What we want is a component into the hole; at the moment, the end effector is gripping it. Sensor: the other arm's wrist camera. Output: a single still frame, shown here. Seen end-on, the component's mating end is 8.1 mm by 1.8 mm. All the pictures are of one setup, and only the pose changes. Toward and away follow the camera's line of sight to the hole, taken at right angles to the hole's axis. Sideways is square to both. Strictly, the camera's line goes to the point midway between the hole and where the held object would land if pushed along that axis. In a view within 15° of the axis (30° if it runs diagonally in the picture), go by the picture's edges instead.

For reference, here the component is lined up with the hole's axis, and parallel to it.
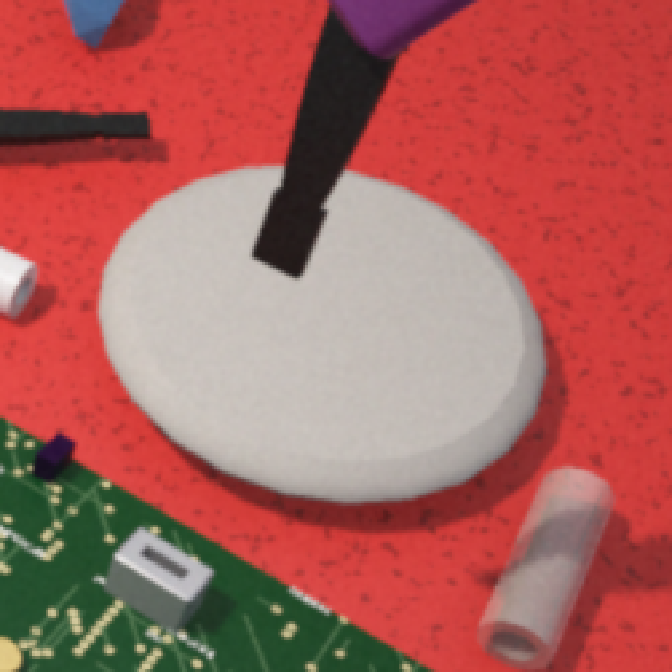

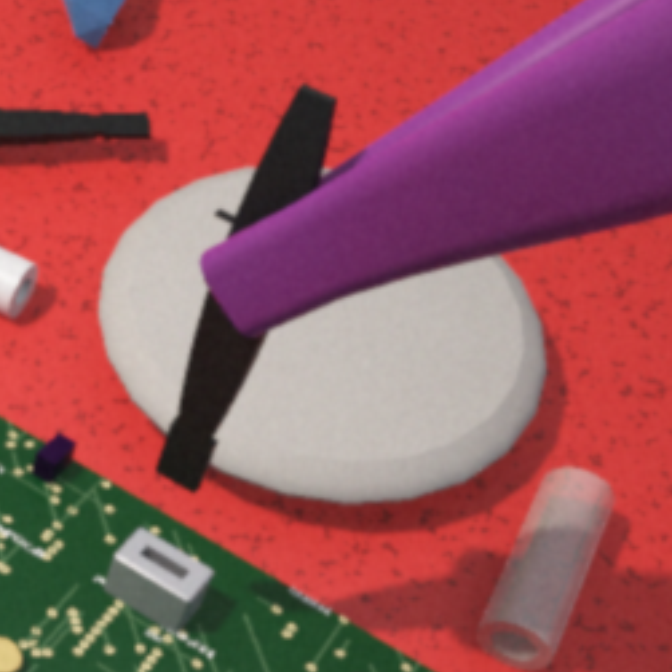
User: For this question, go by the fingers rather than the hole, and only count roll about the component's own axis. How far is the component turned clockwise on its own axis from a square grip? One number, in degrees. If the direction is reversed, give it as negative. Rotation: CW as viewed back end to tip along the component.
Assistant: 0
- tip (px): x=176, y=480
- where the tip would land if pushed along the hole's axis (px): x=144, y=568

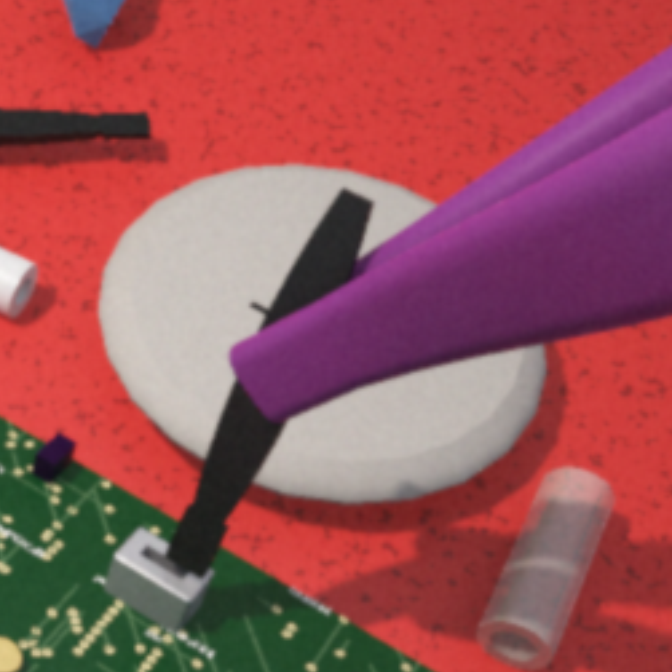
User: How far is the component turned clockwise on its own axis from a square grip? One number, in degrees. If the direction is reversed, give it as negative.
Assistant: 0
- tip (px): x=184, y=566
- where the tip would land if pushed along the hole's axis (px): x=181, y=573

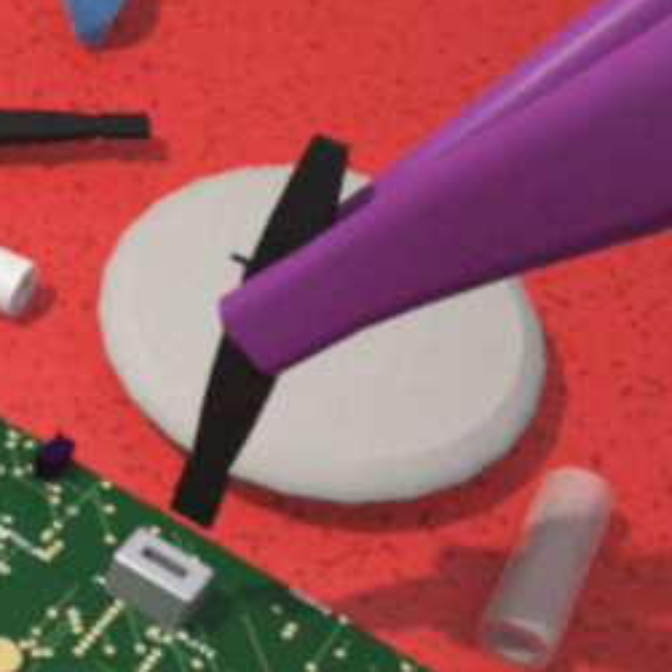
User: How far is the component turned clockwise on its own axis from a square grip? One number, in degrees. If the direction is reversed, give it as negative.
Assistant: +6
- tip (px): x=190, y=517
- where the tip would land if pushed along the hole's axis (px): x=170, y=570

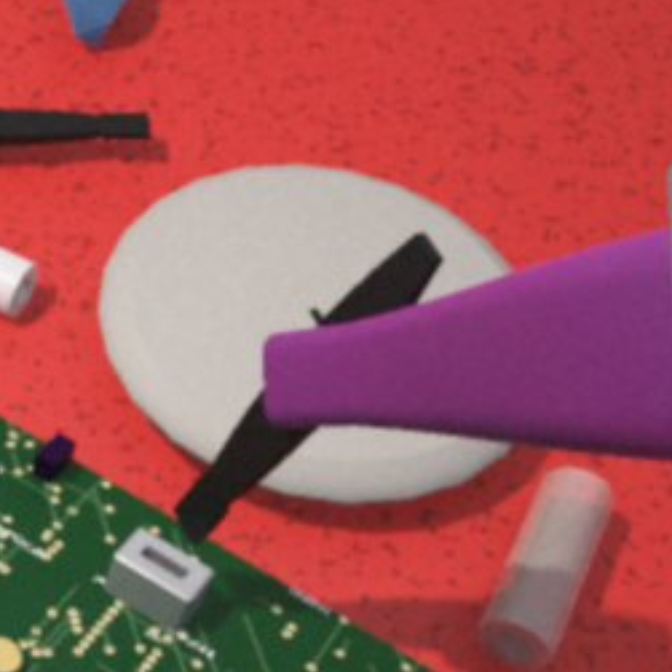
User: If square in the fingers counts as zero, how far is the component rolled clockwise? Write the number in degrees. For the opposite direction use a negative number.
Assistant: -5
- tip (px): x=185, y=527
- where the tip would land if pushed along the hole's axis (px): x=174, y=557

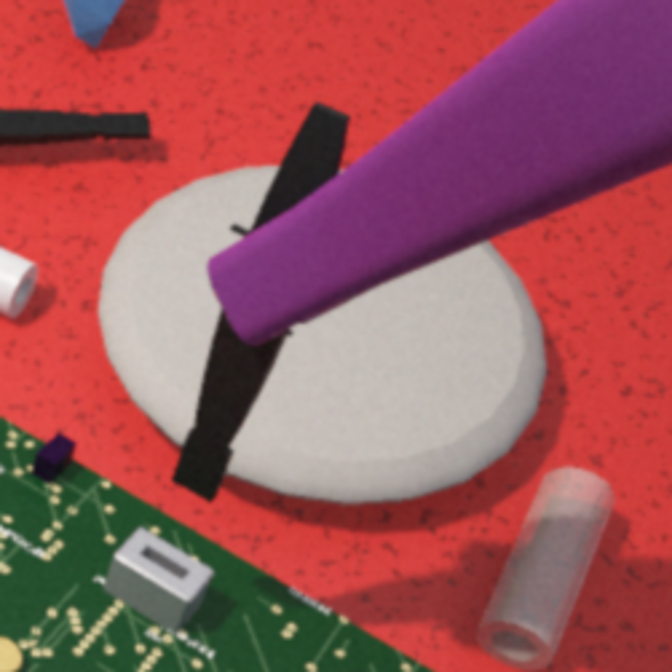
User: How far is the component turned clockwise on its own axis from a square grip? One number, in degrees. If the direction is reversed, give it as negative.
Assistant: -11
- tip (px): x=193, y=489
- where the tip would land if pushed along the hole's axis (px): x=165, y=563

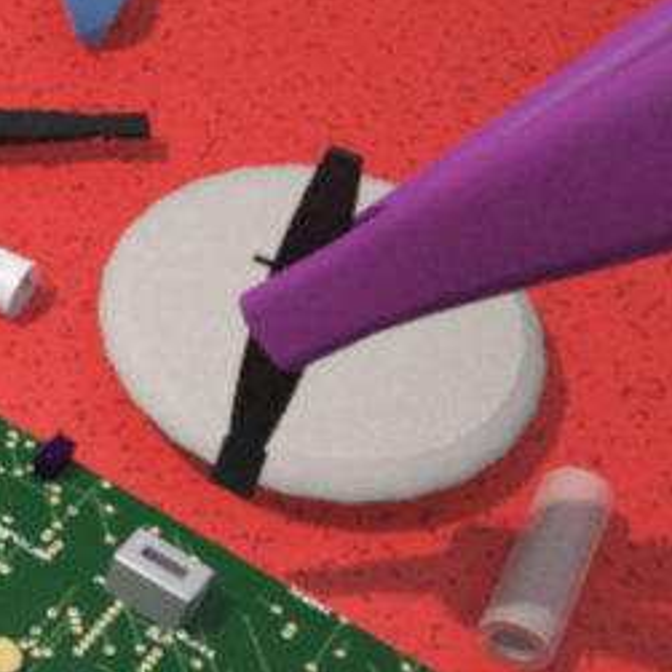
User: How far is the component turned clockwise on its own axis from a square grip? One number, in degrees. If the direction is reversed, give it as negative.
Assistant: -5
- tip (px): x=231, y=488
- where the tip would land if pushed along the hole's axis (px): x=213, y=533
